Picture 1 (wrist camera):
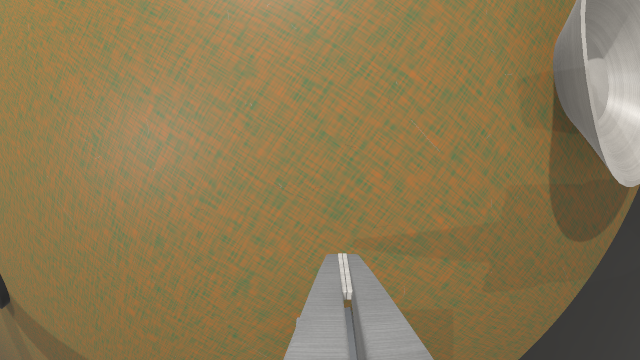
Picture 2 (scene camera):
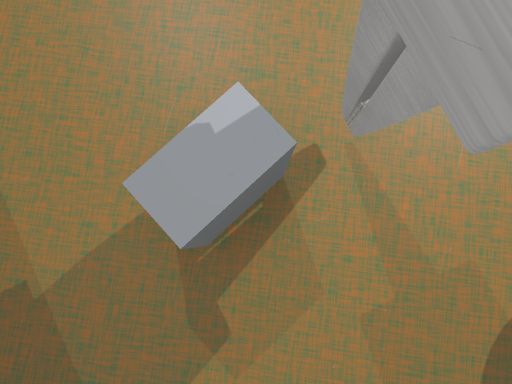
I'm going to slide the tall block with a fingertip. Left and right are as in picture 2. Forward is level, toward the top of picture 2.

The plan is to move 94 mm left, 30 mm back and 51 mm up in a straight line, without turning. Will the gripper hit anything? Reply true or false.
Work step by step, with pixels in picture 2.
Path of the gripper's tip: (350, 124) to (150, 157)
Height above the table: 16 mm to 67 mm
After 43 mm, a finger hits the tall block at (297, 142).
Answer: true
